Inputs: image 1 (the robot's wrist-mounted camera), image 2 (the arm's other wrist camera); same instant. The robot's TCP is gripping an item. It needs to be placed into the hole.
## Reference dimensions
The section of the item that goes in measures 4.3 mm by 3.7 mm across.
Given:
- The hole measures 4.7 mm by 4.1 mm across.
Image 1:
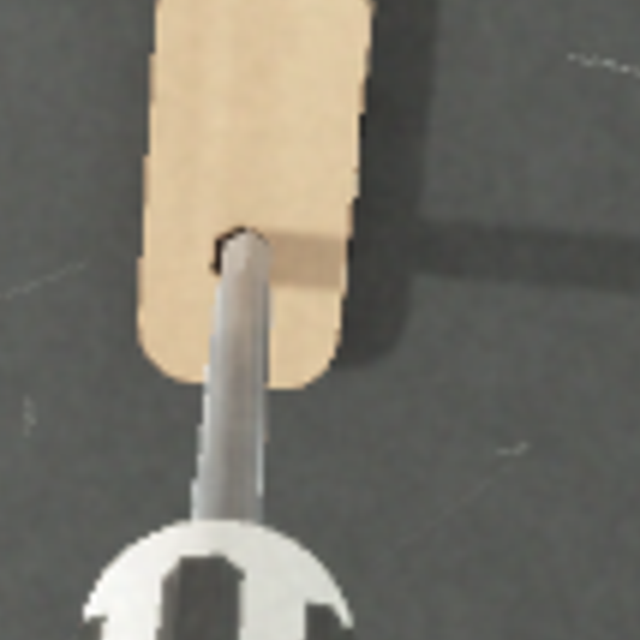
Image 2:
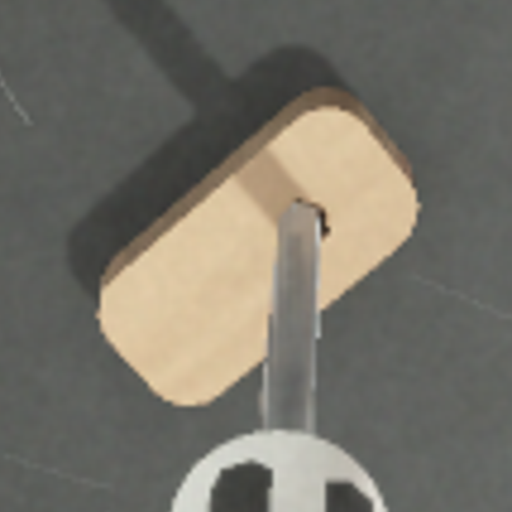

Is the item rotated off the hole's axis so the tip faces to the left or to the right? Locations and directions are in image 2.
right
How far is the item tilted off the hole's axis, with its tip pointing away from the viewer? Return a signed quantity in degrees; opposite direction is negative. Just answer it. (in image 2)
3
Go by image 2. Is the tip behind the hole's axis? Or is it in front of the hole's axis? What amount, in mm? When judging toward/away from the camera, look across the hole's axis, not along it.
in front, 0.3 mm
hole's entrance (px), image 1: x=240, y=257
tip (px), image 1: x=246, y=256
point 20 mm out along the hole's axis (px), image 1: x=215, y=342
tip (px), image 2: x=300, y=222
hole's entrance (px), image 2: x=304, y=224
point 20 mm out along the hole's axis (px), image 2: x=308, y=306
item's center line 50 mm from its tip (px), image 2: x=286, y=420
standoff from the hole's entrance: 0.3 mm
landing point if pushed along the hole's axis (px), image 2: x=300, y=221
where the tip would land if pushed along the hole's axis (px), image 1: x=247, y=255
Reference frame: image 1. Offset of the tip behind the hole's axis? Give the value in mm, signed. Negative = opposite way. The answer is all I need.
-0.2
